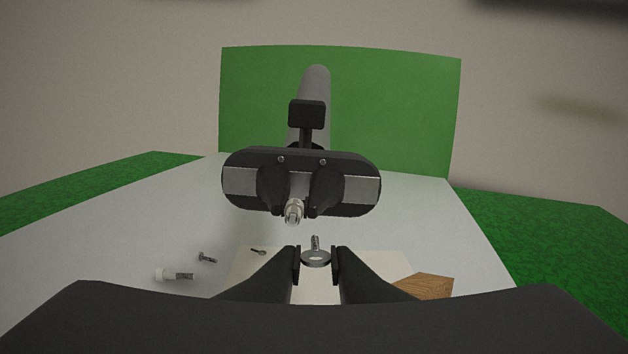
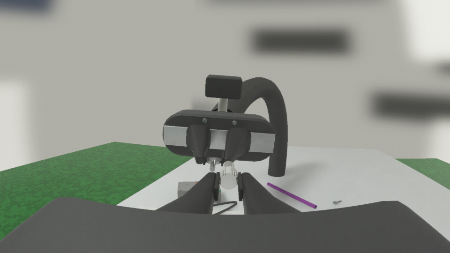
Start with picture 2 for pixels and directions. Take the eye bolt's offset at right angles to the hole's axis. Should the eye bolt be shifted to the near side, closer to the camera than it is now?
Yes
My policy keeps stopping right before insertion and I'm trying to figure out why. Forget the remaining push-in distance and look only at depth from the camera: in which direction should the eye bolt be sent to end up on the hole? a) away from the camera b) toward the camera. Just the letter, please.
b
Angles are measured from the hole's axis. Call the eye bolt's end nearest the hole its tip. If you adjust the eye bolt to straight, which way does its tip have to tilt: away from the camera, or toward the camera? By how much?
Away from the camera, 2 degrees
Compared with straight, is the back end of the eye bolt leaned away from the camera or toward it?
Away from the camera
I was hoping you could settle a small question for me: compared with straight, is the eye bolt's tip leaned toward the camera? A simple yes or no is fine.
Yes
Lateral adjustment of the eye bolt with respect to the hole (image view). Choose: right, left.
Right
